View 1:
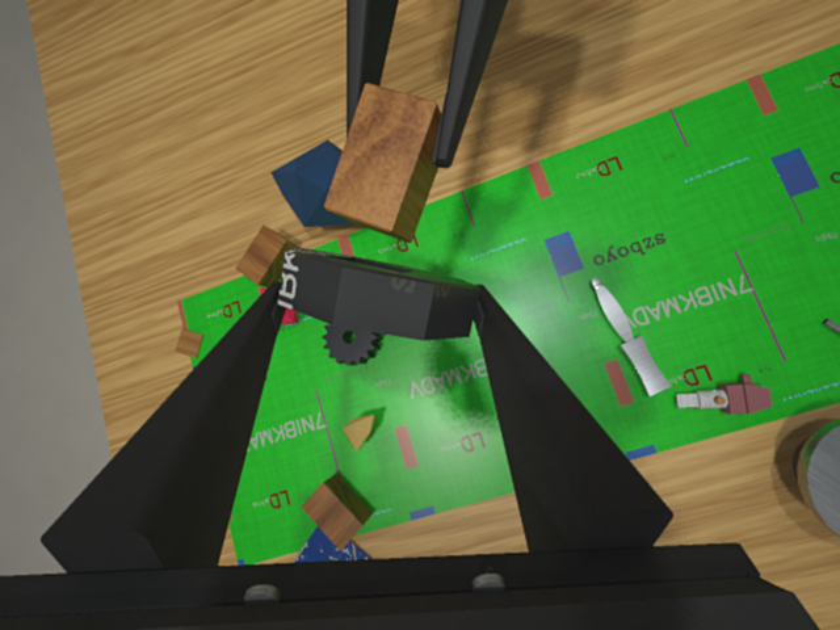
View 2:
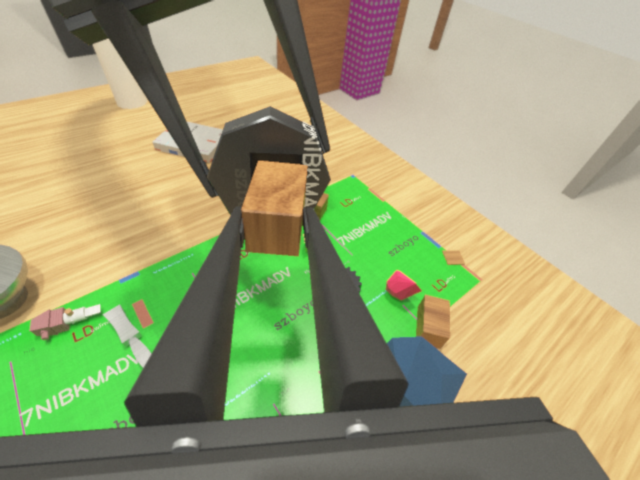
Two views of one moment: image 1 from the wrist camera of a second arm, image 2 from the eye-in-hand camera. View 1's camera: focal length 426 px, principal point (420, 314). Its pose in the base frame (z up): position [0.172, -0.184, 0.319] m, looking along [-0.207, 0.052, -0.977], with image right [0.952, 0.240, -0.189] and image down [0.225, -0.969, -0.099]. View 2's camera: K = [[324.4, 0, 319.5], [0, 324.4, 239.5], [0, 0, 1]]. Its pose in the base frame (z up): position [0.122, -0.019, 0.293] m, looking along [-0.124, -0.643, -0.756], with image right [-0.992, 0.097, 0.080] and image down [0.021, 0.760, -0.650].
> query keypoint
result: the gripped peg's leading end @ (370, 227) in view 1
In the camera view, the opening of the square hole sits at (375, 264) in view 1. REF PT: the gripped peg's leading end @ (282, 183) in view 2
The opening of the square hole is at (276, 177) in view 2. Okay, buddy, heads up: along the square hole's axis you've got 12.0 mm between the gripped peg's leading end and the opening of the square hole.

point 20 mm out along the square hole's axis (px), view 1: (386, 206)
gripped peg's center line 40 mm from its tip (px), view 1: (410, 112)
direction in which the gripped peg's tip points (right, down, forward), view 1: [-0.34, 0.93, 0.10]
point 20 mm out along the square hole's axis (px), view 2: (276, 195)
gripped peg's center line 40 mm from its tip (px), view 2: (272, 233)
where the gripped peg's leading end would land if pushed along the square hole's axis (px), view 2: (282, 173)
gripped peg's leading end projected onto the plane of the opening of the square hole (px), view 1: (363, 262)
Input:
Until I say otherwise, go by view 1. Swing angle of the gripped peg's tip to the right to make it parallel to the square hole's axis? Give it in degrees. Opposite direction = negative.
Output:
9
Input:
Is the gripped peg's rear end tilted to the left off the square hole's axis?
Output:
no
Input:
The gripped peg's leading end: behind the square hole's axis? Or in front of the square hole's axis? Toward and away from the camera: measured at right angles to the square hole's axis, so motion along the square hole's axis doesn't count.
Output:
in front
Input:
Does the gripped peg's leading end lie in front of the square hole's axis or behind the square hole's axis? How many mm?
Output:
in front, 1 mm
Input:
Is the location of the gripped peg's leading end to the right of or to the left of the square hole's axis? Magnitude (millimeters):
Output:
left, 4 mm
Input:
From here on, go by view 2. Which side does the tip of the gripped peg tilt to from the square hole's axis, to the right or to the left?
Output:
right
